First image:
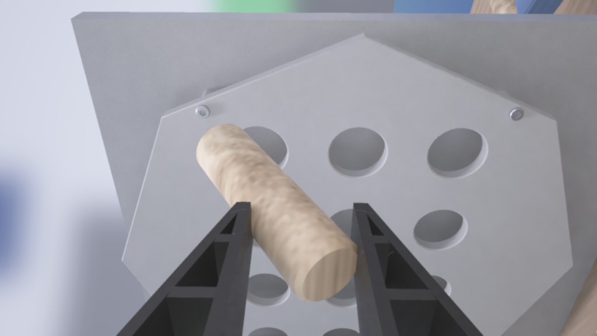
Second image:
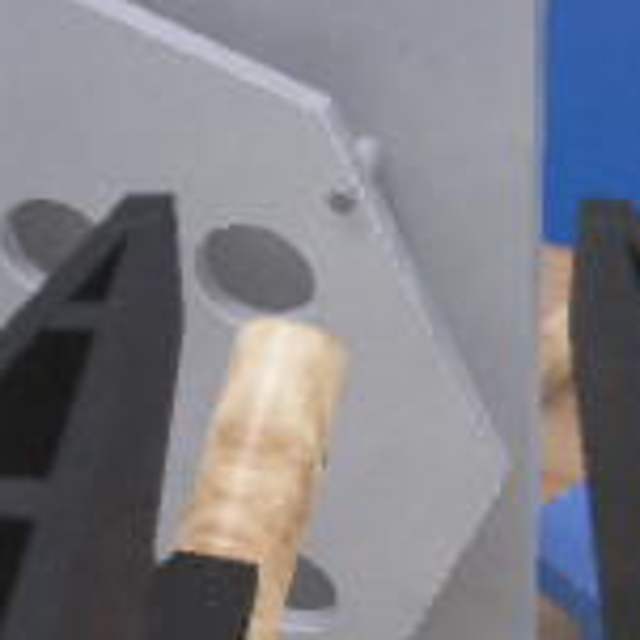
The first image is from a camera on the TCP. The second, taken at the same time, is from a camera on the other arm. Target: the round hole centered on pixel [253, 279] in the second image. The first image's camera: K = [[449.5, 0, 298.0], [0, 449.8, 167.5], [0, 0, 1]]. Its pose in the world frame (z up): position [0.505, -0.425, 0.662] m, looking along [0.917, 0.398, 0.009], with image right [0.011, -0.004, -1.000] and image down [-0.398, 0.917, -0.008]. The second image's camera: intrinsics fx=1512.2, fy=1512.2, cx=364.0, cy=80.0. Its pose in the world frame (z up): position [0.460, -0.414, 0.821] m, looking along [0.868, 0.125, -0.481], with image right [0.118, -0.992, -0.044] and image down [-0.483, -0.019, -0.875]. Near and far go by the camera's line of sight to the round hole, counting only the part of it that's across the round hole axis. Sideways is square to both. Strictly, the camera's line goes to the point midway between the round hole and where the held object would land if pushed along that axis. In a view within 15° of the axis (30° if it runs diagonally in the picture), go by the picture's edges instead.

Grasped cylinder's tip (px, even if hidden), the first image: [221, 146]
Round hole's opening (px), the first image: [258, 152]
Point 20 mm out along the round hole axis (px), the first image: [253, 185]
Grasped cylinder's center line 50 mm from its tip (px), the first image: [313, 254]
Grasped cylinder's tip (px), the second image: [296, 337]
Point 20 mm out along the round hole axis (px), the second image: [208, 357]
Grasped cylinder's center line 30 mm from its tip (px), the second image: [236, 547]
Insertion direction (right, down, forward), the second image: [0.27, -0.47, 0.84]
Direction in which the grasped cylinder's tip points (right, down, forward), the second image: [0.25, -0.86, 0.45]
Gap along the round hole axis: 22.4 mm
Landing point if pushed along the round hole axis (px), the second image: [341, 247]
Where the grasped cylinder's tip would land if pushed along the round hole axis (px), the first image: [231, 113]

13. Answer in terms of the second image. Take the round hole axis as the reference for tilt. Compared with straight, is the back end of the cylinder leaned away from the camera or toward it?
Away from the camera

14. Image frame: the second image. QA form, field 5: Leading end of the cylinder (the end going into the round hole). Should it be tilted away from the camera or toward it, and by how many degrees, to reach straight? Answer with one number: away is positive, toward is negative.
30°

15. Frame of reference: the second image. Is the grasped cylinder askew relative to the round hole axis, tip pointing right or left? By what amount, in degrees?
Left, 12°

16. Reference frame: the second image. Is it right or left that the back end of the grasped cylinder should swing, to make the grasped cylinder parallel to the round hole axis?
Left

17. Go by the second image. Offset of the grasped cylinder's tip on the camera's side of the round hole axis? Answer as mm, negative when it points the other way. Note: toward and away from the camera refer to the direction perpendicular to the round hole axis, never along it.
14.2

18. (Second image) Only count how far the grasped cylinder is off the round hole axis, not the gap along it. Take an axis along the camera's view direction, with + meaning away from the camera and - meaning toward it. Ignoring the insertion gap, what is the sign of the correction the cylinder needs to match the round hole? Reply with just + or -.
+
